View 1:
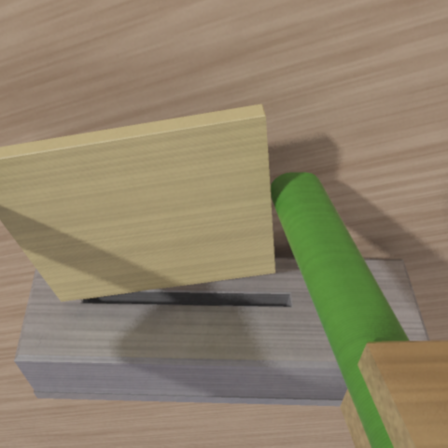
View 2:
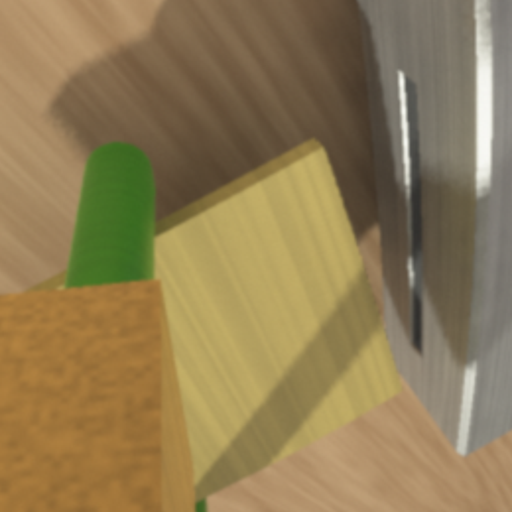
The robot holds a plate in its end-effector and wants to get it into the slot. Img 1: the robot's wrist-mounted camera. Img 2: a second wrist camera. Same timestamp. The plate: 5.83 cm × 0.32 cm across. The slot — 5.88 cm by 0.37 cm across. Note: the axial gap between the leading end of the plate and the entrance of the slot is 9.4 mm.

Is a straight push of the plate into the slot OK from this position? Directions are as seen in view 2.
Not yet. Swing the plate's rear end 5.8° up in the image and 6.4° closer to the camera, pivoting on its leading end. Turn it 4.8° clockwise, as seen from its rear end. Shift the plate 0.37 cm up in the image and 0.40 cm closer to the camera. Then push it straight in.
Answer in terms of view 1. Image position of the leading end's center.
(166, 282)
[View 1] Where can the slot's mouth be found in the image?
(186, 298)
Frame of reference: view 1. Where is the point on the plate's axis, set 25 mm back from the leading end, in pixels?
(146, 233)
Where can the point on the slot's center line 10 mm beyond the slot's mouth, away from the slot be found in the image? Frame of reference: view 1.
(186, 281)
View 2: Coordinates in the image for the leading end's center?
(367, 282)
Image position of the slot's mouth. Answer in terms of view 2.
(415, 235)
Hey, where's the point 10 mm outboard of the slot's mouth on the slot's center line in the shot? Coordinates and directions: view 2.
(362, 259)
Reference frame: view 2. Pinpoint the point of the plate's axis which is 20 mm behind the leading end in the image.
(260, 342)
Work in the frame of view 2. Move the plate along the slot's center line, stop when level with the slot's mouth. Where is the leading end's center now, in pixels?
(415, 259)
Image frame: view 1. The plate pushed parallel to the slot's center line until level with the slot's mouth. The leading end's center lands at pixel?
(167, 297)
